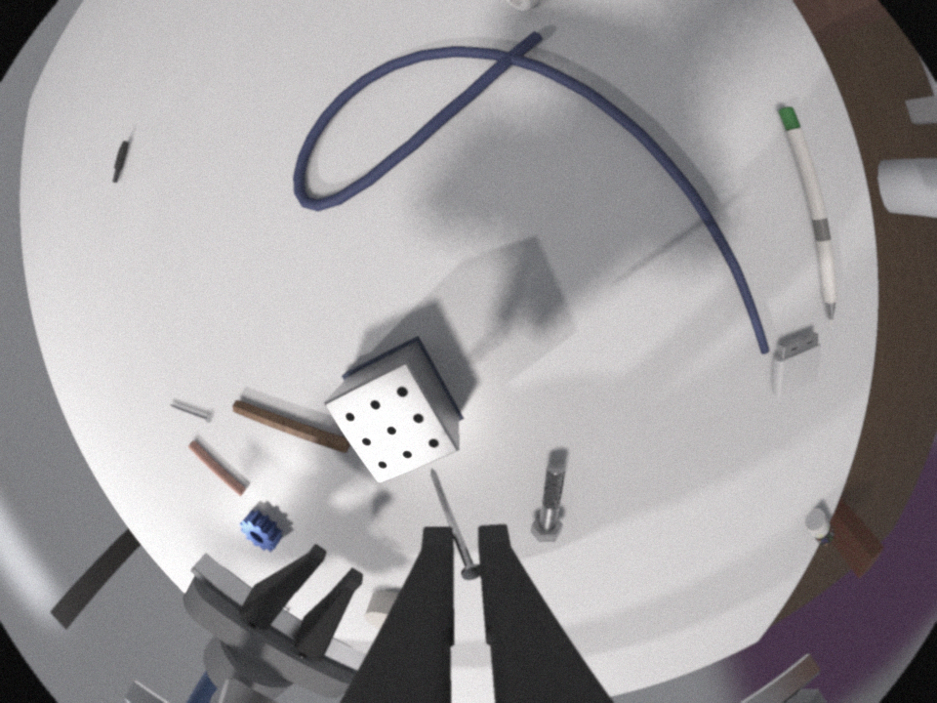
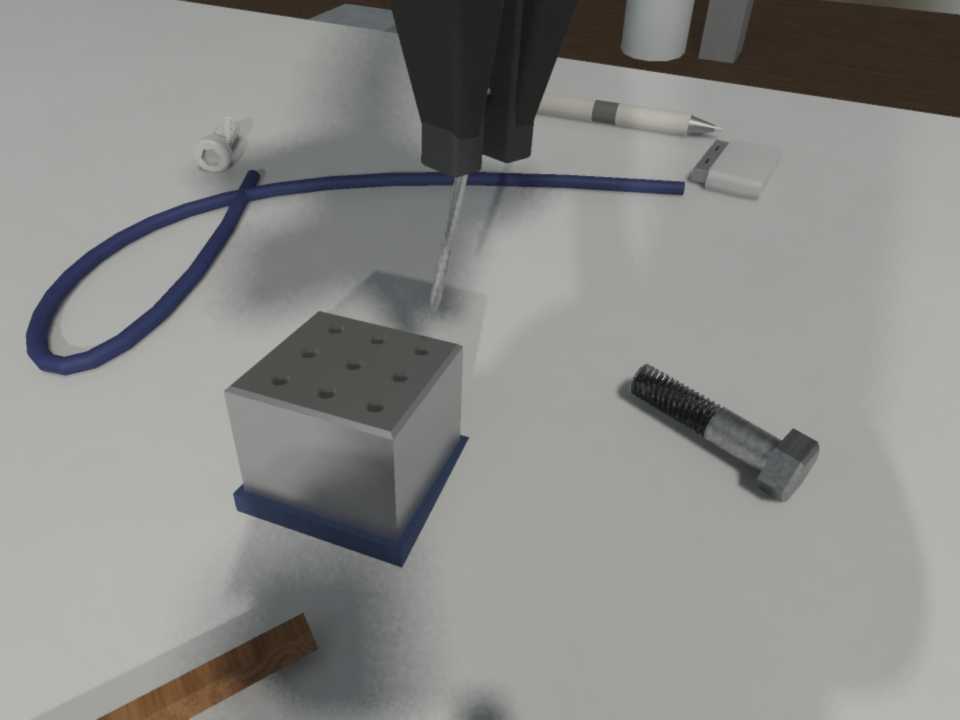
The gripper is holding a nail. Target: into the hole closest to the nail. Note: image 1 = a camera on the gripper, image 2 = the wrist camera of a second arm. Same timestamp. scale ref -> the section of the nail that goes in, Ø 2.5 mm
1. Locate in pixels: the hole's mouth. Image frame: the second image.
[421, 350]

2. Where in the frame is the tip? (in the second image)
[431, 316]

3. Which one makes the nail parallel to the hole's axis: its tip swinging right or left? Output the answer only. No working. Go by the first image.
Right

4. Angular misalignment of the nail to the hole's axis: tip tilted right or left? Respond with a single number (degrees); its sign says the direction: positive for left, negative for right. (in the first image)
15

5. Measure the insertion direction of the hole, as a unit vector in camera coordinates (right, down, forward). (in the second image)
[-0.04, 0.83, 0.56]

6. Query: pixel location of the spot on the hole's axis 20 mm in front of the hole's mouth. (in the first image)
[430, 472]

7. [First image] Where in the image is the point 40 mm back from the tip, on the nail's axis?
[461, 546]

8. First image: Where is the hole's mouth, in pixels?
[433, 443]

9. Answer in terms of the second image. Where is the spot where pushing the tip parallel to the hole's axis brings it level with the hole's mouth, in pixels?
[431, 357]

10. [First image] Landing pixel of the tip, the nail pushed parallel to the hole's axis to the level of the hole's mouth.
[433, 452]

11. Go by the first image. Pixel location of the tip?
[431, 468]

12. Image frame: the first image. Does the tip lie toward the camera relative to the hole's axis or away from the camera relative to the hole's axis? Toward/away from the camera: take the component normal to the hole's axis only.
Away

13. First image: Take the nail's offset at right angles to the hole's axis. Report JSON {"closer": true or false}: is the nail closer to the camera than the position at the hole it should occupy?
{"closer": false}

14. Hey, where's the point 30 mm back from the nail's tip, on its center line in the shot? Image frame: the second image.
[459, 185]

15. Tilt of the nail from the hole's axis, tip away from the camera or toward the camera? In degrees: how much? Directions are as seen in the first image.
Away, 2 degrees

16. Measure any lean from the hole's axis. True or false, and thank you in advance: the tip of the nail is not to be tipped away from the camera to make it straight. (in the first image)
True

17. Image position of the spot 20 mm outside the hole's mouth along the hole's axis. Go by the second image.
[421, 275]

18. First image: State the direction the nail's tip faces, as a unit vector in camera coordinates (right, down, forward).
[-0.29, -0.24, 0.93]
